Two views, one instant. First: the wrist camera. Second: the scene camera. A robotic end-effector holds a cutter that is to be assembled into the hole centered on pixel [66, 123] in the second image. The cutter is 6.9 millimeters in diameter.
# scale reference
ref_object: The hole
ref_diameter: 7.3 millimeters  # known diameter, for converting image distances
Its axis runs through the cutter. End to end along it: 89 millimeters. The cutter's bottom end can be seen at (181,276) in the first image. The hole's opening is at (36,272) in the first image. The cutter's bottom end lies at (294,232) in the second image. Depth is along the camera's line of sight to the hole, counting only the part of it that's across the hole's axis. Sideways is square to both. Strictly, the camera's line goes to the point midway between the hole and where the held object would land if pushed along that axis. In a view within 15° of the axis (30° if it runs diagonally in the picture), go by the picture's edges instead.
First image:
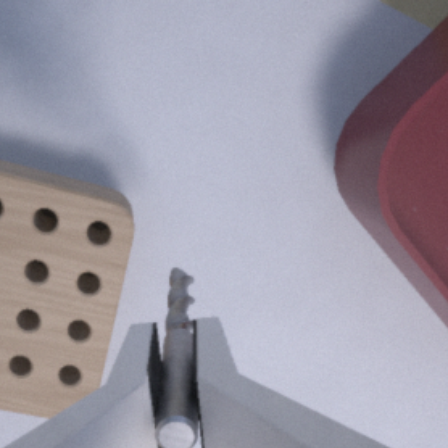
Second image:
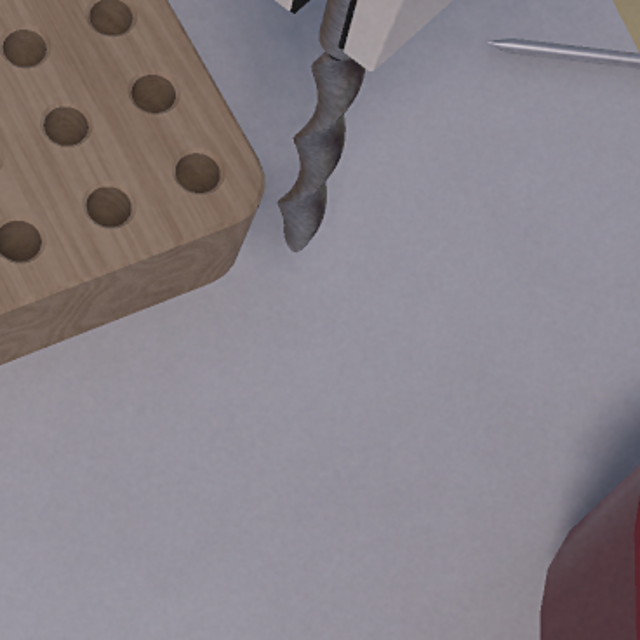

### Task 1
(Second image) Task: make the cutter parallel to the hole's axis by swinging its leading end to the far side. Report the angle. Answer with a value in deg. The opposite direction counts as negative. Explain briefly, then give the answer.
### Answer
Leading end at (294,232)
30 mm back along its center line: (324,121)
If it were straight, that would be at (341,134)
The difference has a component of 7.1 px to the far side
At about 6.35 px/mm, that's 7.1 / 6.35 = 1.1 mm
Its tail end leans asin(1.1 / 30) = 2° that way, so its leading end points to the near side
Answer: 2

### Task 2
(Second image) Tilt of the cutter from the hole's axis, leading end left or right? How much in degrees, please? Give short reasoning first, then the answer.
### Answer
Leading end at (294,232)
30 mm back along its center line: (324,121)
If it were straight, that would be at (341,134)
The difference has a component of 19.9 px left
At about 7.56 px/mm, that's 19.9 / 7.56 = 2.6 mm
Its tail end leans asin(2.6 / 30) = 5° that way, so its leading end points right
Answer: right, 5°

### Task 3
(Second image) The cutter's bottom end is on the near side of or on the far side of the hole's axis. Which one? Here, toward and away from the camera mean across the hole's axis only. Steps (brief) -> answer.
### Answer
The second image: leading end at (294,232), hole at (66,123)
The first image: leading end at (181,276), hole at (36,272)
Let g be the gap along the axis, d the offset away from the second image's camera, and s the offset to the right in the second image
s ≈ 38.6 mm
In the second image it looks -8.4 mm out along the axis: 0.5 g + 0.86 d - 0.1 s = -8.4
In the first image it looks -15.5 mm out along the axis: 0.29 g - 0.49 d - 0.82 s = -15.5
Solving: g = 23.6 mm, d = -19.0 mm
Answer: near side
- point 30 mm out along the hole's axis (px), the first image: (23,301)
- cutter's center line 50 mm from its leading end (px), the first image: (179,344)
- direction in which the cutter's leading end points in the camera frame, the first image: [-0.02, -0.44, 0.90]
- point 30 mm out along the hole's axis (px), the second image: (88,27)
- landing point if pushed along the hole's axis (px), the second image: (262,299)
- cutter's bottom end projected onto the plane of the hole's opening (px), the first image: (175,255)
